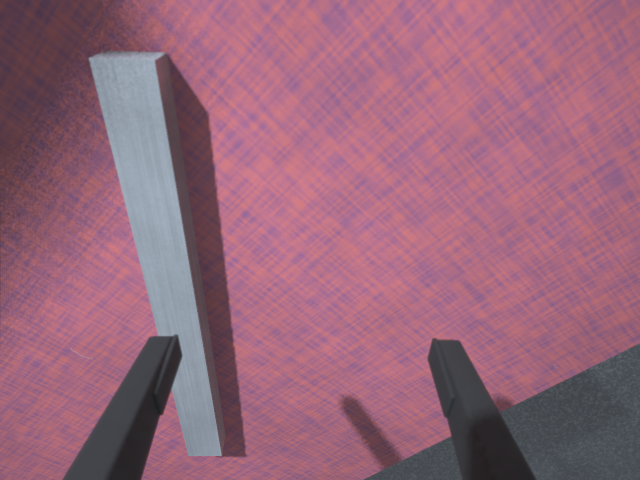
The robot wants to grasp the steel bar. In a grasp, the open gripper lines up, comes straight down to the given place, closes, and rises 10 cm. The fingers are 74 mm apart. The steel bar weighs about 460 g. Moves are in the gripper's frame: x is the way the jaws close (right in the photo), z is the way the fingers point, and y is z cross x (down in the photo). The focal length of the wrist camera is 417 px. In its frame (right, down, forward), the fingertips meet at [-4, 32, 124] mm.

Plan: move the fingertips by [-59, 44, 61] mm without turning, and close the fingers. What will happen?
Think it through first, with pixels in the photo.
Open fingertips: [102, 308] and [260, 311]
Their height above the table: 5 mm
Way in: clear.
The fingers overlap it by 8 mm from their tips.
Width at the pads: 19 mm
Once gripped, the pads press on it head-on.
Weight: about 460 g
Center of mass: [180, 311], 0 mm horizontally from the middle of where it's gripped
The pads can hold that.
Answer: It's held firmly, and lifts cleanly.

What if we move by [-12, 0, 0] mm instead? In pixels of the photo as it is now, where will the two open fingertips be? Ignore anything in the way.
[140, 344] and [391, 347]

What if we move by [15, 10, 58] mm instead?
[255, 257] and [428, 260]

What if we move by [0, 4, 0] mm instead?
[183, 354] and [427, 357]

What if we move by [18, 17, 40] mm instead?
[260, 298] and [445, 301]

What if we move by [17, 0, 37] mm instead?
[252, 268] and [450, 271]

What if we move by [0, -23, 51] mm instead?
[208, 194] and [408, 199]

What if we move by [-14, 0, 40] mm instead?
[171, 262] and [368, 266]
